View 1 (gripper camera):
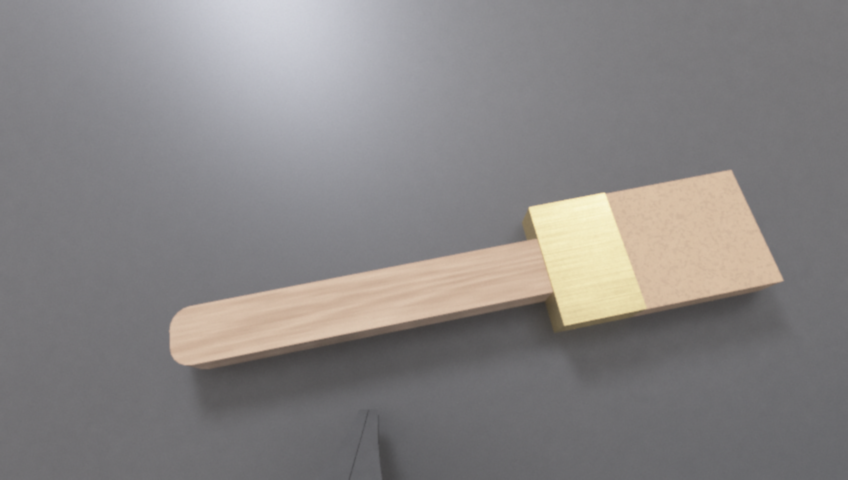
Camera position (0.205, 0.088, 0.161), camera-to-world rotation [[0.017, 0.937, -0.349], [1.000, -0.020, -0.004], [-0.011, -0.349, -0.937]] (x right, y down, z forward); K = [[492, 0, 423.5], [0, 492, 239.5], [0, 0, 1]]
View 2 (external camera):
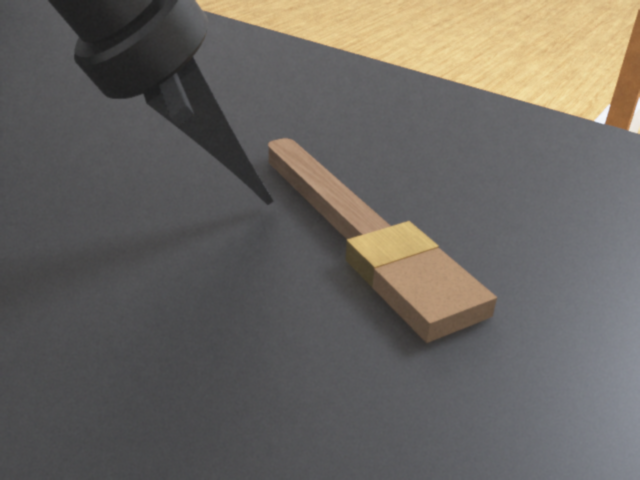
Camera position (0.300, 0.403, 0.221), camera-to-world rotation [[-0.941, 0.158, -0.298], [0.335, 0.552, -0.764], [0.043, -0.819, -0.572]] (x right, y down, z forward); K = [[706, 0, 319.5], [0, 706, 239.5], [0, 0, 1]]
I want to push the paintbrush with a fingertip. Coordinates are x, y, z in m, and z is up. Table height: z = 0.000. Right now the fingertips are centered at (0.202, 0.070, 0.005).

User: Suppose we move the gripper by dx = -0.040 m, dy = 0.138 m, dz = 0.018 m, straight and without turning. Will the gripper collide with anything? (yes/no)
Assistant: no

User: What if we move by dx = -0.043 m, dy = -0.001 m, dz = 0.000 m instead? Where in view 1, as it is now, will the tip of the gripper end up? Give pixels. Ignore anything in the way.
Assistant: (368, 275)
